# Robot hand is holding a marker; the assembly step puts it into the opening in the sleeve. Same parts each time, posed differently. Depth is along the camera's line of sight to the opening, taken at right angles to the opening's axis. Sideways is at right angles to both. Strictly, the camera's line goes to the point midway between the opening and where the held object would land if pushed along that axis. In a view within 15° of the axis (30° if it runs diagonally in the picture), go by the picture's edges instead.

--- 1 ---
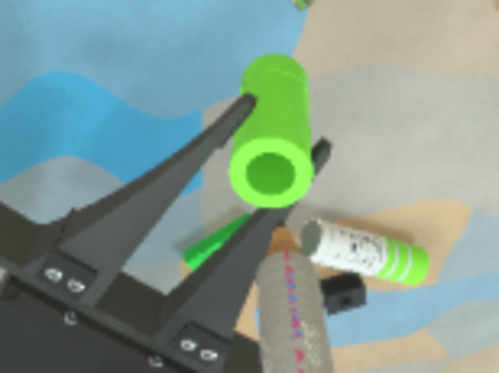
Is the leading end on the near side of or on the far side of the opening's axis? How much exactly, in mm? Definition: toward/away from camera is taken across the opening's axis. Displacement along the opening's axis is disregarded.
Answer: 0.0 mm
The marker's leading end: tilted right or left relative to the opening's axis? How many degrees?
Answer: 4° left
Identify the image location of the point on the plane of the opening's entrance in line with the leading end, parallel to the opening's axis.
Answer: (281, 174)
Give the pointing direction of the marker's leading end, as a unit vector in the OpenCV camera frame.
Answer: [-0.12, -0.31, 0.94]
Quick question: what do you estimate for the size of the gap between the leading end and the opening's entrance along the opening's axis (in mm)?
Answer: 21.4

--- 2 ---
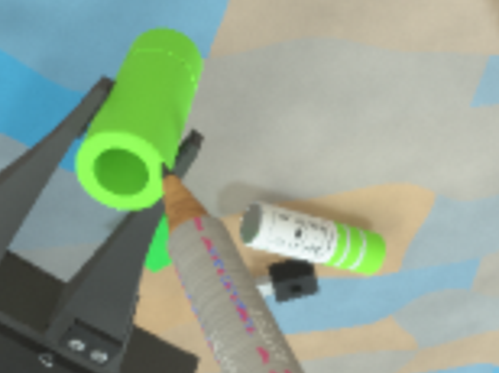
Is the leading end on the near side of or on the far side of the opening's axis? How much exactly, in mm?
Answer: 7.2 mm to the near side
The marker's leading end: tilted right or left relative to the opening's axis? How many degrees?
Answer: 28° left
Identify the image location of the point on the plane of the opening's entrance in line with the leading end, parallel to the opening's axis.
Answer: (163, 160)
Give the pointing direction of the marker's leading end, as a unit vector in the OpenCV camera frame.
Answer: [-0.44, -0.53, 0.72]
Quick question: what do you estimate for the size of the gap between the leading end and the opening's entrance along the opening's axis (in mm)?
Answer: 1.5

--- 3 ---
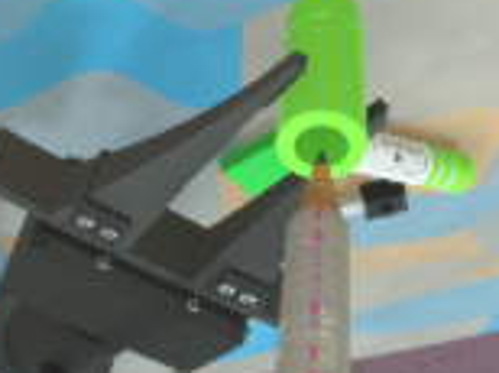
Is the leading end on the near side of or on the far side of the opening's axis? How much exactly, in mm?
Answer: 5.0 mm to the near side
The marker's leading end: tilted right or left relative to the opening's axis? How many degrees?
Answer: 1° right
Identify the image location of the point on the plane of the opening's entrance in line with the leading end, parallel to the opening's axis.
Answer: (322, 130)
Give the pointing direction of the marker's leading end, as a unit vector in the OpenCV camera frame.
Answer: [0.02, -0.56, 0.83]
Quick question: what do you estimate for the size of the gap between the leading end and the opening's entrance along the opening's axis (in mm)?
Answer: 7.5

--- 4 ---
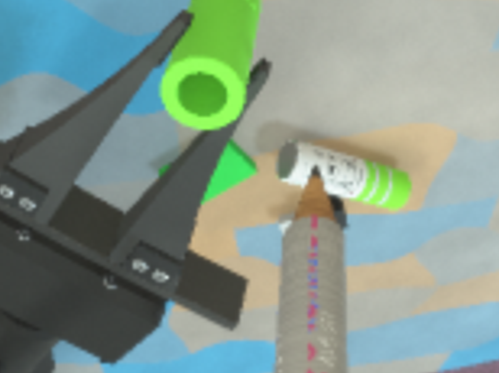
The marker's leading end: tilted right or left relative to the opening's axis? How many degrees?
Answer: 0°
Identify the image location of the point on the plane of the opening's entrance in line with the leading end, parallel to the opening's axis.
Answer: (317, 109)
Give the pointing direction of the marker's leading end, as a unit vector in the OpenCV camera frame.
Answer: [0.00, -0.51, 0.86]
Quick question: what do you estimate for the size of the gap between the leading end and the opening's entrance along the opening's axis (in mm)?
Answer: 24.5

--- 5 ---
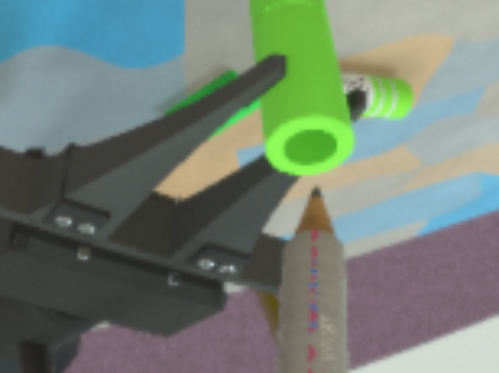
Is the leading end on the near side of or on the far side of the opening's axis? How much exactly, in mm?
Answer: 1.7 mm to the far side
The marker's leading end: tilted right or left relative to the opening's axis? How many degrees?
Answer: 6° right
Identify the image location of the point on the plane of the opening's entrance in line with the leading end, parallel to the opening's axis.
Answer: (310, 152)
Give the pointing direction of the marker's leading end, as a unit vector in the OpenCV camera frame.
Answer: [0.00, -0.43, 0.90]
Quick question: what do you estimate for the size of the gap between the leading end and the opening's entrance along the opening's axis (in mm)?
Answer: 11.1

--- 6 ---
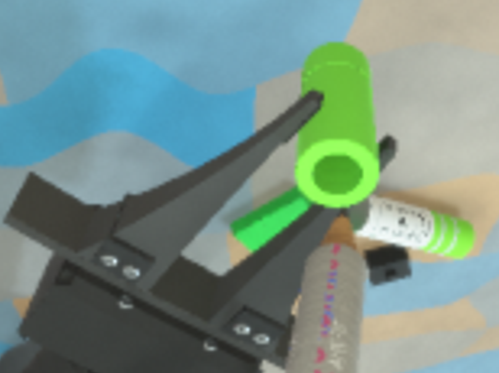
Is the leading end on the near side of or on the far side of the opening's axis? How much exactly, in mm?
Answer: 3.7 mm to the near side
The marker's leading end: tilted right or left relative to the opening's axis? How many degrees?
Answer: 5° right
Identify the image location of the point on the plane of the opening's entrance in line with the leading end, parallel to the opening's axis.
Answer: (342, 163)
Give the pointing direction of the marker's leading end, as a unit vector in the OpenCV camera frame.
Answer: [0.08, -0.35, 0.93]
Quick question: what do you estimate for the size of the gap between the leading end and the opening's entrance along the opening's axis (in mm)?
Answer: 19.6

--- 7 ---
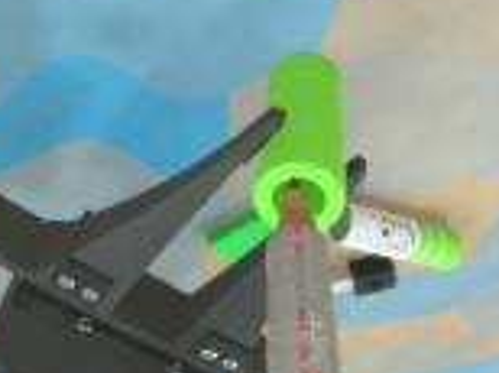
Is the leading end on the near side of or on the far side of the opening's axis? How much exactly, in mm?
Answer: 6.9 mm to the near side
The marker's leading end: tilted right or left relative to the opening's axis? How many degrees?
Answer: 4° left
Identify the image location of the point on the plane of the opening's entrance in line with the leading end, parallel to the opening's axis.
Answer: (294, 176)
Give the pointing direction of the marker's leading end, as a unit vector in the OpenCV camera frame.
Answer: [-0.07, -0.46, 0.88]
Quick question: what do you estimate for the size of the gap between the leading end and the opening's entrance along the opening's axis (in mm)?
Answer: 1.0
